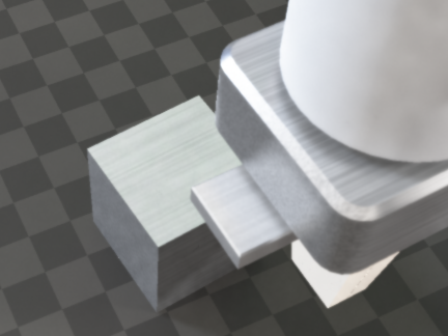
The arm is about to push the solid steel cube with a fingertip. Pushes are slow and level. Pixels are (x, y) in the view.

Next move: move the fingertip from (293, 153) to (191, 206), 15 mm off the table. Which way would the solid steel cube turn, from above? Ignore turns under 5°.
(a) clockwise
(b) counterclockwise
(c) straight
c
